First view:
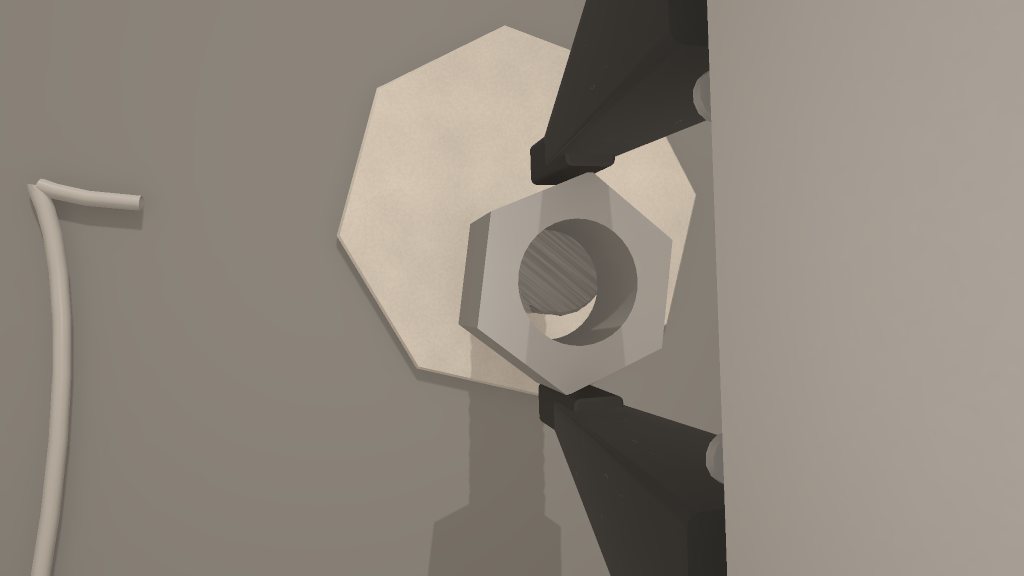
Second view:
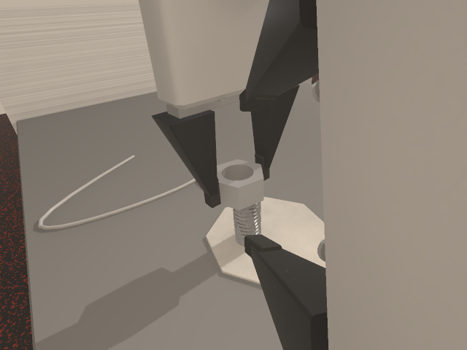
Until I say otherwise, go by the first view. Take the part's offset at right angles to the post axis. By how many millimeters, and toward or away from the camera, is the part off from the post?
4 mm toward the camera.
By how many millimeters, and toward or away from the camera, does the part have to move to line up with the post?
4 mm away from the camera.
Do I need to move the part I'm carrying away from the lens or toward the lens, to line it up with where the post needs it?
I need to move it away from the lens.
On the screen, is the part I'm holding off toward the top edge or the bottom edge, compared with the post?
bottom
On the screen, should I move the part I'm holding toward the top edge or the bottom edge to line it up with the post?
top
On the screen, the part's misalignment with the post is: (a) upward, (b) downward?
(b) downward
